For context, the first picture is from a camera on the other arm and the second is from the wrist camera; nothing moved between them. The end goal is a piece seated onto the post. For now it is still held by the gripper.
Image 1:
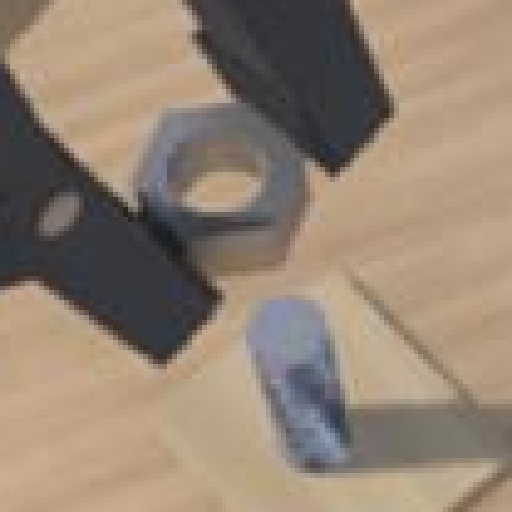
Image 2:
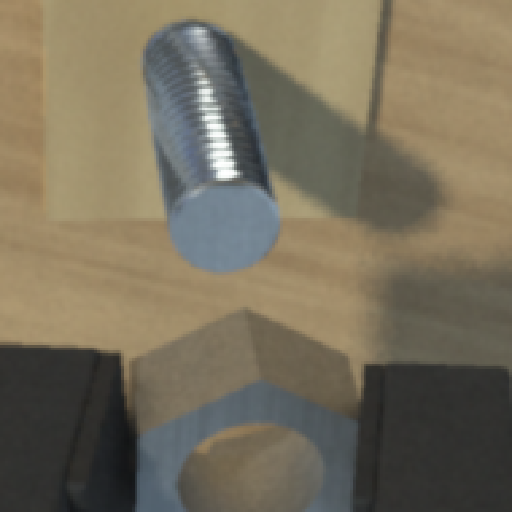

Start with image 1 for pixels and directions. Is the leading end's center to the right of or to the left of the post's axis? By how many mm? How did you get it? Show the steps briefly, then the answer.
Leading end at [228, 213], post at [286, 328]
Gap along the axis ≈ 25.7 mm
Pushed straight on, it lands at [261, 331]
Its miss has a component of 24.3 px to the left
Scale that way ≈ 8.42 px/mm
Offset = 24.3 / 8.42 = 2.9 mm
Answer: 2.9 mm left
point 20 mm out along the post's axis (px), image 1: [262, 238]
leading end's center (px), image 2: [235, 404]
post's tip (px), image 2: [225, 229]
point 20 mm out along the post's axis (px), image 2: [256, 372]
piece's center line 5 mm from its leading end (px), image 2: [244, 448]
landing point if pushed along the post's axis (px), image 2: [198, 214]
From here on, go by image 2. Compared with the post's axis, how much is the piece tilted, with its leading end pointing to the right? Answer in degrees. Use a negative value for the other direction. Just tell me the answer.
0
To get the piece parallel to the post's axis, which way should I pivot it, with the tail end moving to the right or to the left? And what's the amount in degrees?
0 degrees
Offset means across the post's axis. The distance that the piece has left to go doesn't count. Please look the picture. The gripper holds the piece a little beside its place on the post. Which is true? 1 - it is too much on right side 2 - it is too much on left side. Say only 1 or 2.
2
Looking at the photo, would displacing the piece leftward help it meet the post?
No
